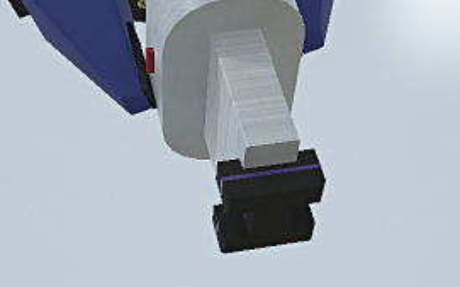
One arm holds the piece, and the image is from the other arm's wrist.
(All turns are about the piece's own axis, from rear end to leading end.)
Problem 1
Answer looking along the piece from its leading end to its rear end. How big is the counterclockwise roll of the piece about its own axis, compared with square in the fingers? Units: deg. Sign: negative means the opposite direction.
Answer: -18
